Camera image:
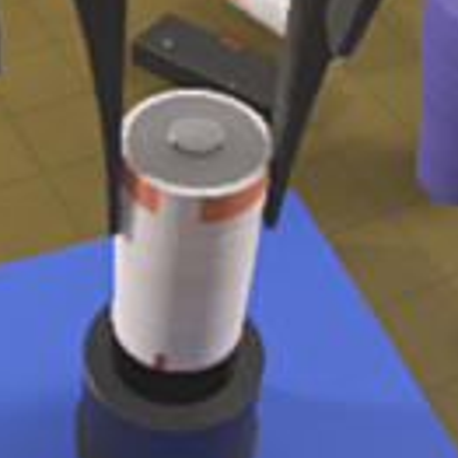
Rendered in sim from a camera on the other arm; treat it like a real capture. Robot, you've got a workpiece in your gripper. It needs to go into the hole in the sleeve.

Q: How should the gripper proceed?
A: It's lined up and straight, so push it straight in.
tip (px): (177, 319)
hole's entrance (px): (174, 351)
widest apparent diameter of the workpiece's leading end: 127 px
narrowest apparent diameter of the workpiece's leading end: 100 px
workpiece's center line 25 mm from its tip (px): (186, 238)
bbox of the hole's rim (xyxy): [109, 301, 238, 406]
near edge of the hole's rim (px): (168, 405)
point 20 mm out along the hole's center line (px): (180, 293)
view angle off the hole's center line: 35.5 deg
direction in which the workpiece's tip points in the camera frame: [0.00, 0.67, 0.74]
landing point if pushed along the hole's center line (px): (174, 351)
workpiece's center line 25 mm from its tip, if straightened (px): (186, 238)
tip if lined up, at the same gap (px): (177, 319)
